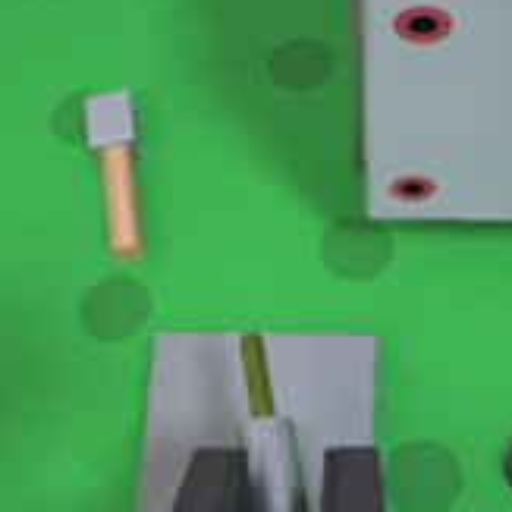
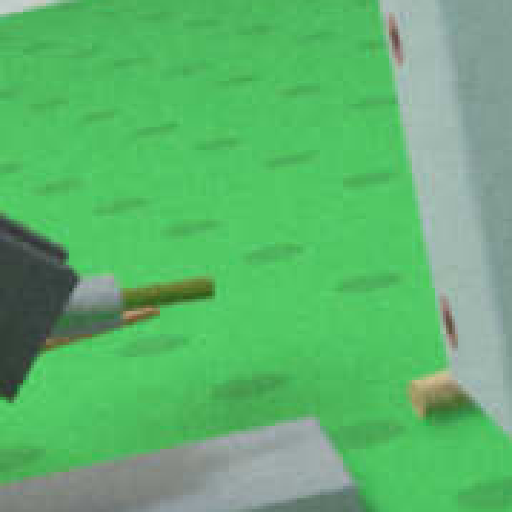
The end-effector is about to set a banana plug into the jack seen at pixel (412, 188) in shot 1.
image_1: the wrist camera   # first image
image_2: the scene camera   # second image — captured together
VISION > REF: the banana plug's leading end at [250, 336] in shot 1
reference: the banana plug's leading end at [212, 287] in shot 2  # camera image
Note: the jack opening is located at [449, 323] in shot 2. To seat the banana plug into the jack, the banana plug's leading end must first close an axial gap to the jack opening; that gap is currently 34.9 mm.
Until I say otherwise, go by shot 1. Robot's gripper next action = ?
Tilt the banana plug's rear end 11° to the left and 7° further from the camera, pivoting on its leading end. Shift the banana plug 29 mm to the right and 7 mm further from the camera. Then slide it straight in.
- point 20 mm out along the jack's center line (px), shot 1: [414, 280]
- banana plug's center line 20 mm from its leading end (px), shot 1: [267, 440]
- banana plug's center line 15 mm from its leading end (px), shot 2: [131, 299]
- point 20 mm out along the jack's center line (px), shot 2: [333, 349]
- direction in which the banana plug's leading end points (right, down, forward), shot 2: [0.95, -0.11, 0.29]
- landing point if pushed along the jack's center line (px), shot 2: [404, 244]
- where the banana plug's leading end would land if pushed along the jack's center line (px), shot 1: [259, 166]
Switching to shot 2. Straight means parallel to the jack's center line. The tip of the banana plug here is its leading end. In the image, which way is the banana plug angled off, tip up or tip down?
Tip down
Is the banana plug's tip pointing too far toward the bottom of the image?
Yes
